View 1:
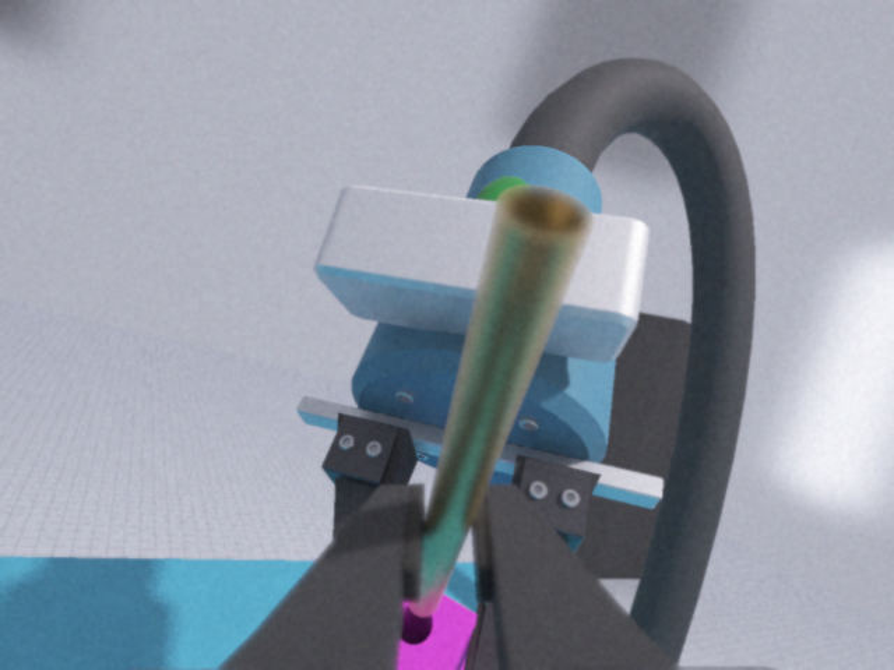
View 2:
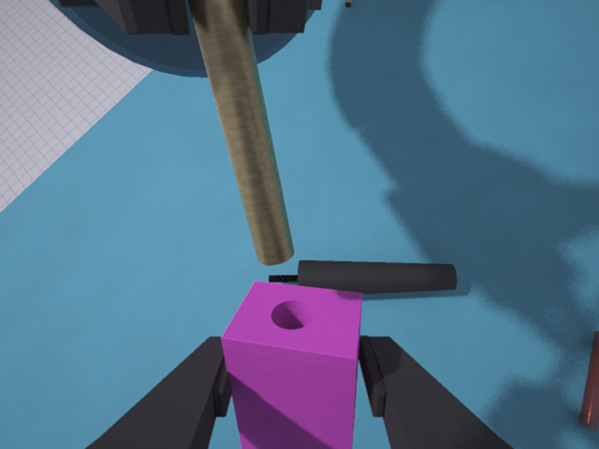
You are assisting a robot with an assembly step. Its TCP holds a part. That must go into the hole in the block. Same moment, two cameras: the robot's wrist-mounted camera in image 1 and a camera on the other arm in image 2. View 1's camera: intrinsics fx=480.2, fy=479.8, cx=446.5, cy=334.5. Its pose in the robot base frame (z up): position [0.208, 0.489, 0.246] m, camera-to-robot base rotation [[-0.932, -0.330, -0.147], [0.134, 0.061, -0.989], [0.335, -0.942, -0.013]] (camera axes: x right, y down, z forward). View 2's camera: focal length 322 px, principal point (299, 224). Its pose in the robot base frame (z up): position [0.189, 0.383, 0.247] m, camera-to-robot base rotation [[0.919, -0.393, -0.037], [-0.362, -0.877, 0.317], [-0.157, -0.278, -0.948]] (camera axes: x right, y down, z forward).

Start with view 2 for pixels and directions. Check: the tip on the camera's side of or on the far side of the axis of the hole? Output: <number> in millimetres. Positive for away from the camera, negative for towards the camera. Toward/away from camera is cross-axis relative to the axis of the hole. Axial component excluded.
-1.4
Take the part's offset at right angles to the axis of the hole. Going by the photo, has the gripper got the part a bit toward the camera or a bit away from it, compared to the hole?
A bit toward the camera, 1.4 mm.
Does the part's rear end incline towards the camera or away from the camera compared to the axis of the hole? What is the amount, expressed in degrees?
1° towards
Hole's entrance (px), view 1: (414, 623)
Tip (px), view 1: (423, 598)
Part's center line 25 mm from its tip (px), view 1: (438, 552)
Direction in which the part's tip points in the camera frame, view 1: [-0.13, 0.69, 0.72]
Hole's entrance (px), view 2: (292, 314)
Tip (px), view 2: (275, 254)
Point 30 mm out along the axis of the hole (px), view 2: (283, 161)
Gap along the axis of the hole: 14.5 mm
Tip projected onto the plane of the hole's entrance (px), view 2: (280, 320)
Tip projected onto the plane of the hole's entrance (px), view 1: (426, 618)
